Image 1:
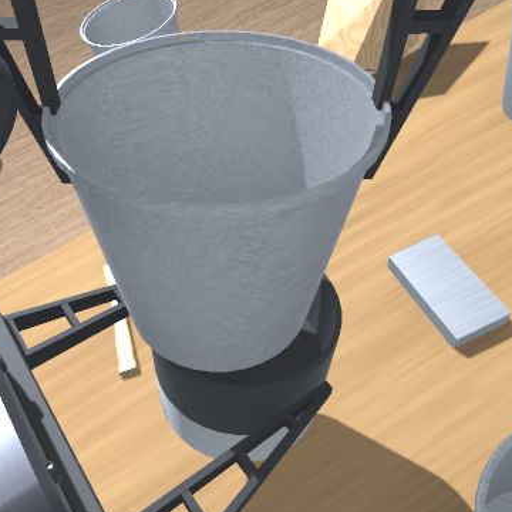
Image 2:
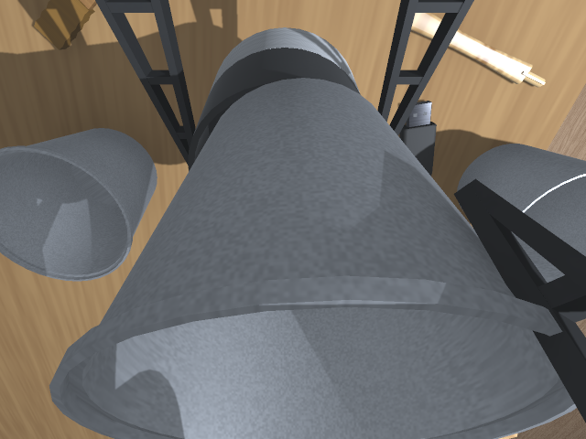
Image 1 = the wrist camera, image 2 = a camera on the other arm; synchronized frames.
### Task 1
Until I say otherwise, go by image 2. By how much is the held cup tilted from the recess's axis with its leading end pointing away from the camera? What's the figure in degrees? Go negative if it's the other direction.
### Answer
0
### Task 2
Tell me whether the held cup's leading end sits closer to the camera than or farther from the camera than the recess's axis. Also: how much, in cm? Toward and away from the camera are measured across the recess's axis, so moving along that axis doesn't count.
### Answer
0.61 cm closer
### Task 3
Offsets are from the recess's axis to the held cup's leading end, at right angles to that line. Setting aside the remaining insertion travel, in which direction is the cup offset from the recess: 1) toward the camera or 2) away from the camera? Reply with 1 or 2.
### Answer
1
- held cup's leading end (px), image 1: (218, 294)
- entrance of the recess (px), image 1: (243, 304)
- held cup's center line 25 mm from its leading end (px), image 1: (217, 232)
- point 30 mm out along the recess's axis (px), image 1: (247, 231)
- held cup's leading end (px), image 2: (299, 171)
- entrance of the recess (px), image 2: (284, 178)
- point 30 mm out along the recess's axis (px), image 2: (284, 254)
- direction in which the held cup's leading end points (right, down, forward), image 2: [-0.01, -0.71, 0.70]
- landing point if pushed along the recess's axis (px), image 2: (298, 161)
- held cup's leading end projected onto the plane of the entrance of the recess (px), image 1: (218, 305)
